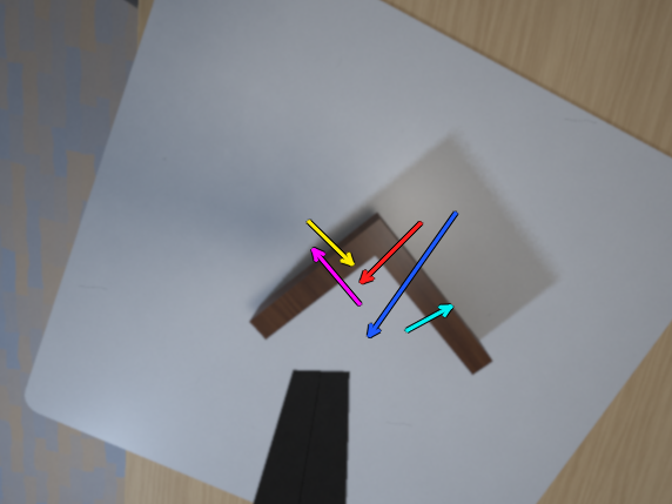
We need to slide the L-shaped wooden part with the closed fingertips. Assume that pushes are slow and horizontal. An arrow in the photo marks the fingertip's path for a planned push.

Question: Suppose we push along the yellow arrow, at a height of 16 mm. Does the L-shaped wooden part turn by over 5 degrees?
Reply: No
